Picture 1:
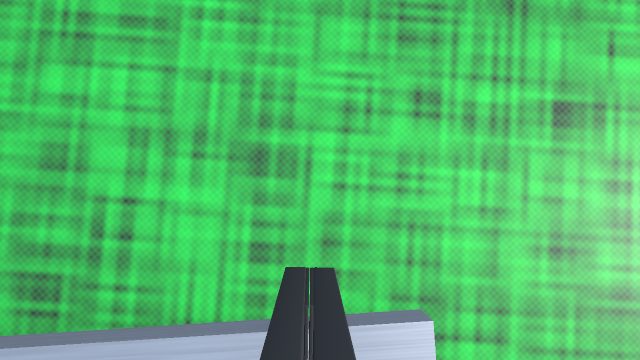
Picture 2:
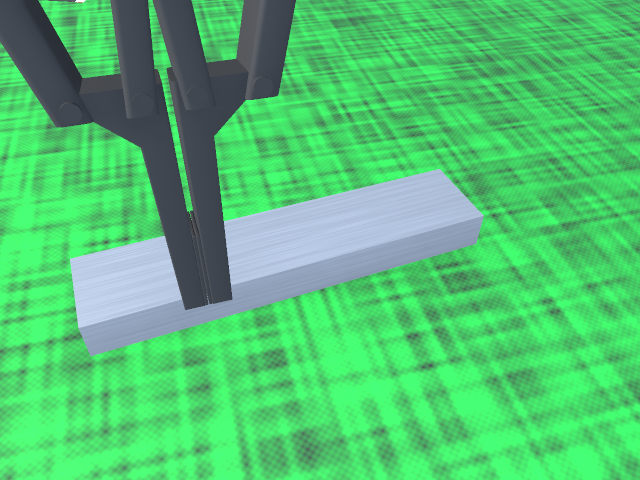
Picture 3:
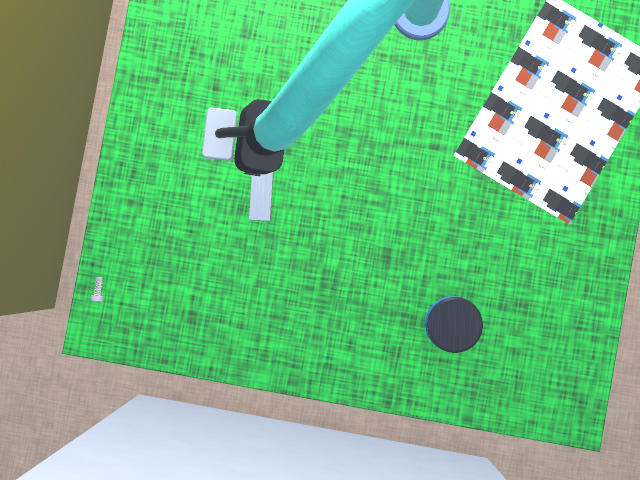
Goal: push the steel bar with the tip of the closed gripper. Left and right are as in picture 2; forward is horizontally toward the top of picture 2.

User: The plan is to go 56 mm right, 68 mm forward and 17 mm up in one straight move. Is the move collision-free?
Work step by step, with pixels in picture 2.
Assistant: Path of the gripper's tip: [205, 289] to [387, 116]
Height above the table: 31 mm to 48 mm
Nothing is in the way.
Answer: Yes.
